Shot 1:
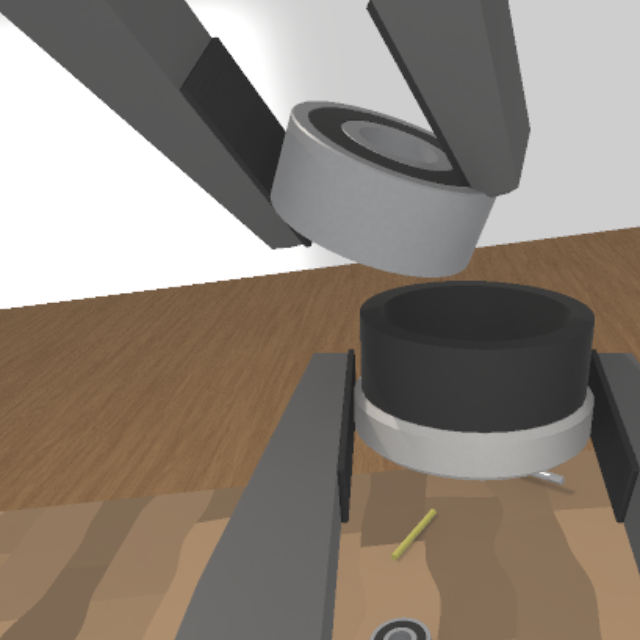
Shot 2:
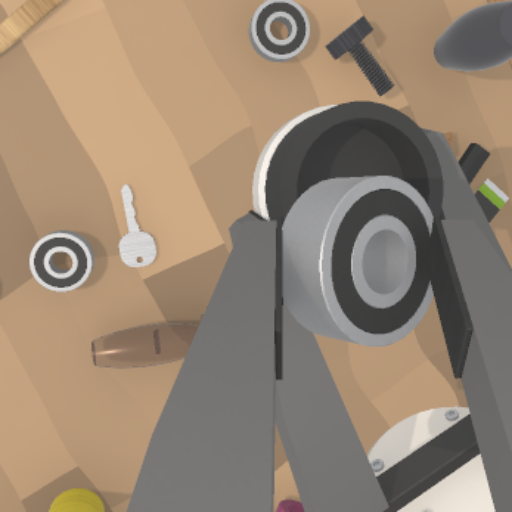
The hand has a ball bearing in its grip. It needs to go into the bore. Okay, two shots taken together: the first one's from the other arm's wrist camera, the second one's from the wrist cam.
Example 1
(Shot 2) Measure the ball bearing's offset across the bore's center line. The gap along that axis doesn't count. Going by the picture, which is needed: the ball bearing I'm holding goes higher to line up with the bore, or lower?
higher
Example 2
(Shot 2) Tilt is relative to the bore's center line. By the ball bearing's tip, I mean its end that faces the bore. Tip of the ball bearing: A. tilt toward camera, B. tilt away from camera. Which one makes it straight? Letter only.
B
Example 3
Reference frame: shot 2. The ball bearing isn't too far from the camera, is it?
No, it isn't.
